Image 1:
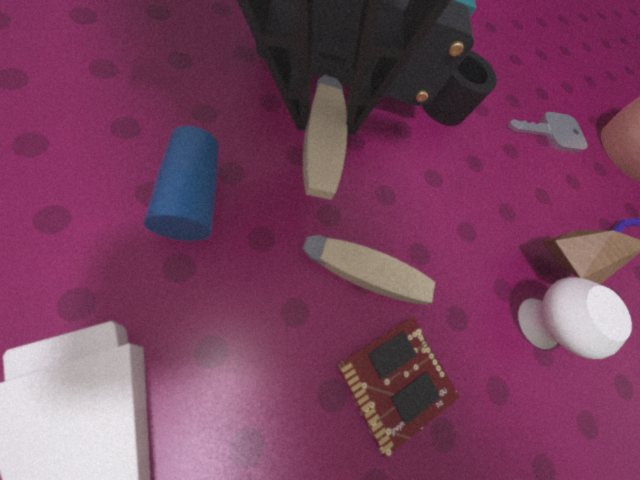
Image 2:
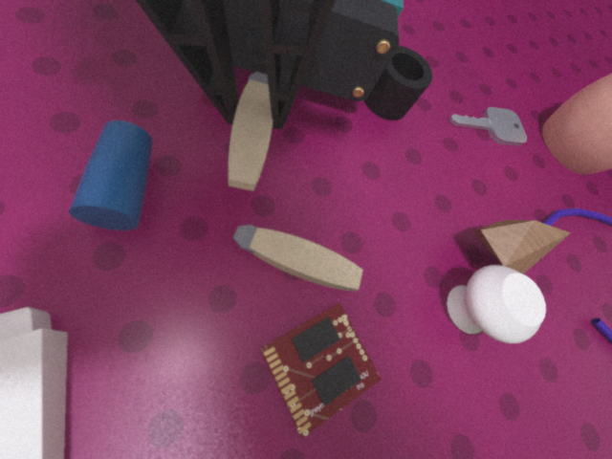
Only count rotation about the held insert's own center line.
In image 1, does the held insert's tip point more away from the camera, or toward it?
away
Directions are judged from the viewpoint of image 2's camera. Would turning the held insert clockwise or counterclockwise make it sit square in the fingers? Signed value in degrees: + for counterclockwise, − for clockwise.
+13
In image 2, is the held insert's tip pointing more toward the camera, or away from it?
away
